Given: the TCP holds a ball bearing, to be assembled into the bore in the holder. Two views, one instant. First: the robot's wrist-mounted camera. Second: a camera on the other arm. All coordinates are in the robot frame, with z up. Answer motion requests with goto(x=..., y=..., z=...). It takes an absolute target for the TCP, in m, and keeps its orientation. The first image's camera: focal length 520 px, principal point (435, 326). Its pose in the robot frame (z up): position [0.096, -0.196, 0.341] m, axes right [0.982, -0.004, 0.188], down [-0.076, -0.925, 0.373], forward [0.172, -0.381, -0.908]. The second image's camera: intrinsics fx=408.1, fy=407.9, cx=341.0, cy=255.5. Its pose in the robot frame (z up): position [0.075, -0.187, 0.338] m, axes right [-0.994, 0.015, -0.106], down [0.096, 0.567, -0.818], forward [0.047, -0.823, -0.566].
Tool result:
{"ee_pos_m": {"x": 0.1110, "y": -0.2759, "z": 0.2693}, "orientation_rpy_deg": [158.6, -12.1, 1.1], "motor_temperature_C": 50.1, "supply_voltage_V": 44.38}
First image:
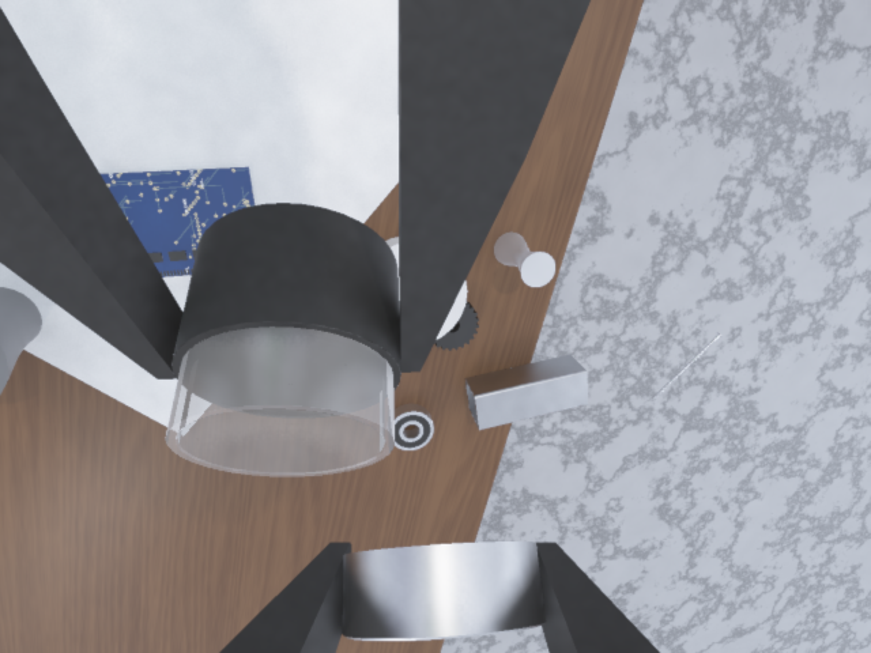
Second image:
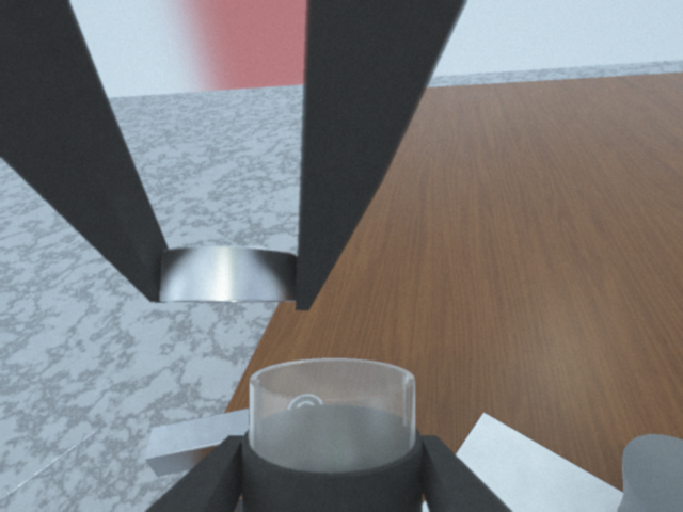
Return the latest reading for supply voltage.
44.38 V
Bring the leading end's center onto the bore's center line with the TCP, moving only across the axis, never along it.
goto(x=0.0839, y=-0.2676, z=0.2723)
